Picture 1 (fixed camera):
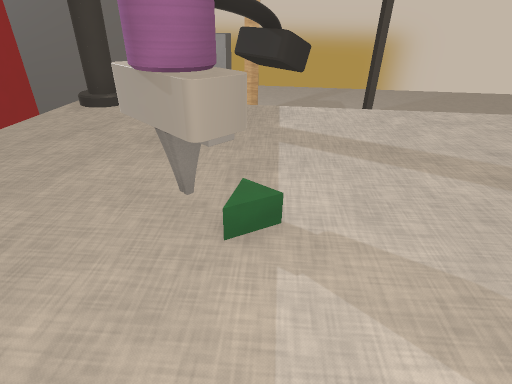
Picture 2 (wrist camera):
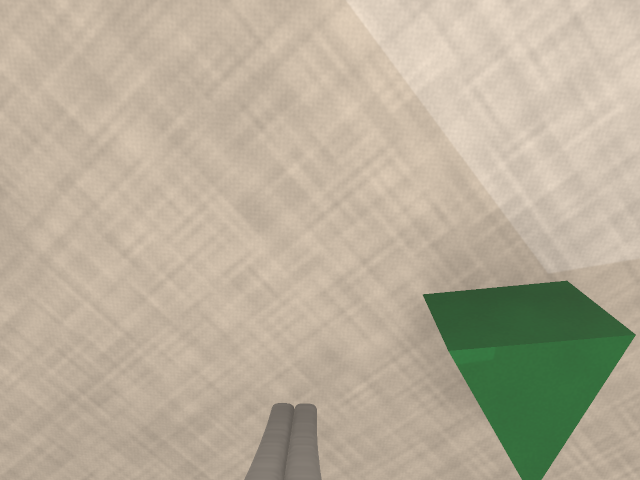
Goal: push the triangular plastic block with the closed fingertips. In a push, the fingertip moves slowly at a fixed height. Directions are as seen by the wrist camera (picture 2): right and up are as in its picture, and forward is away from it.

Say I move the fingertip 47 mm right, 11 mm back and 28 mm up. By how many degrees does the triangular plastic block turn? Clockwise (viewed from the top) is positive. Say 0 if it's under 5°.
29

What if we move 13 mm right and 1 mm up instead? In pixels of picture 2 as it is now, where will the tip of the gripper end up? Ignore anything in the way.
(340, 407)

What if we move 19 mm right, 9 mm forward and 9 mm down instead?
(357, 427)

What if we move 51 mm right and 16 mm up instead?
(467, 357)
